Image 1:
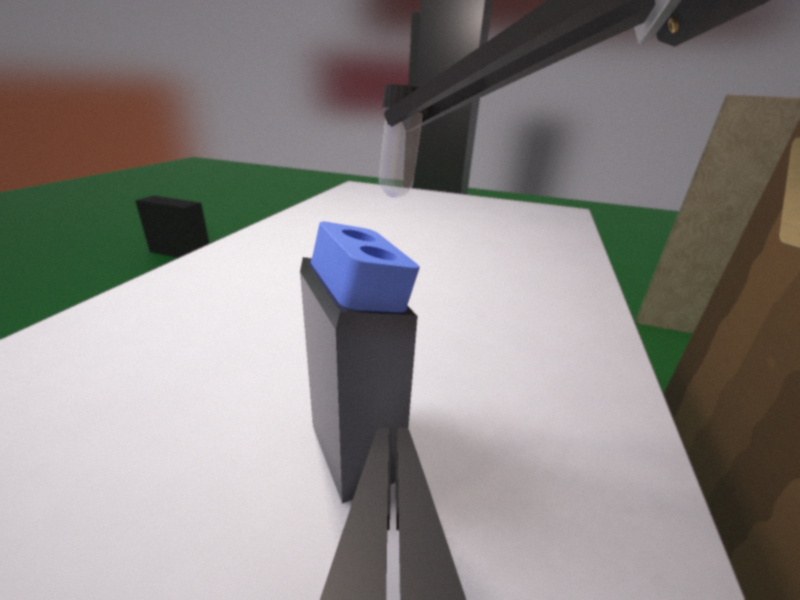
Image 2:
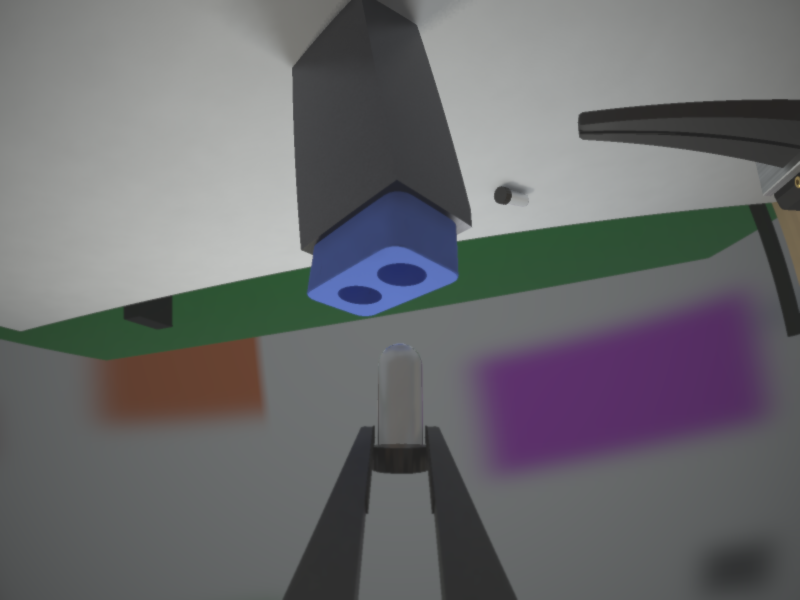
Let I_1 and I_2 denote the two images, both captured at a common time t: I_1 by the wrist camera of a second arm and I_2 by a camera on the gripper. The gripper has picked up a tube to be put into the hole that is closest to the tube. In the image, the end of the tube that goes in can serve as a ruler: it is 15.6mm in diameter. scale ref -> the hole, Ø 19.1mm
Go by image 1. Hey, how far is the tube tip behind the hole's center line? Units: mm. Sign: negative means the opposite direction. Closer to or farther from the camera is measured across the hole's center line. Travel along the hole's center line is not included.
-0.3
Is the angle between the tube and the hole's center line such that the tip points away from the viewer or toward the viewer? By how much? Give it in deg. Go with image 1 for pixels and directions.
1° toward
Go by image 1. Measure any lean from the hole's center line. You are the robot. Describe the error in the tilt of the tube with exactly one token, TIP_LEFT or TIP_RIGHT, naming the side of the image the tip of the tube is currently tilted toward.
TIP_RIGHT
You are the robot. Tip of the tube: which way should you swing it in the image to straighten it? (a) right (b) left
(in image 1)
b
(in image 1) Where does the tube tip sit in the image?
(393, 197)
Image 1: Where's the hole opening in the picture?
(378, 252)
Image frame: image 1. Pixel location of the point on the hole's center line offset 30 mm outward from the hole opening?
(395, 191)
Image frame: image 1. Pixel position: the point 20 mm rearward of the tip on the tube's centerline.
(399, 150)
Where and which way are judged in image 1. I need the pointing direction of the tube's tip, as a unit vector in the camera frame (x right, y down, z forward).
[-0.13, 0.92, 0.36]
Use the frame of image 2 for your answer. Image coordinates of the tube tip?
(400, 344)
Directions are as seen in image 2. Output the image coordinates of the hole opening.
(401, 275)
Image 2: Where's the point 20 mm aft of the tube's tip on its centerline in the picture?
(400, 400)
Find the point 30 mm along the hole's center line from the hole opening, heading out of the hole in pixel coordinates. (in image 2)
(399, 351)
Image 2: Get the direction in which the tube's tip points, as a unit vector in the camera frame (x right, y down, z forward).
[0.00, -0.96, 0.27]
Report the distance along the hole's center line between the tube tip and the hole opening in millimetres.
27.3 mm
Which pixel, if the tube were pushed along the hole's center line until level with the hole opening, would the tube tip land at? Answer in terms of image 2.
(402, 275)
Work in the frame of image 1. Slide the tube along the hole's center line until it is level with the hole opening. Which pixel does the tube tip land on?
(378, 252)
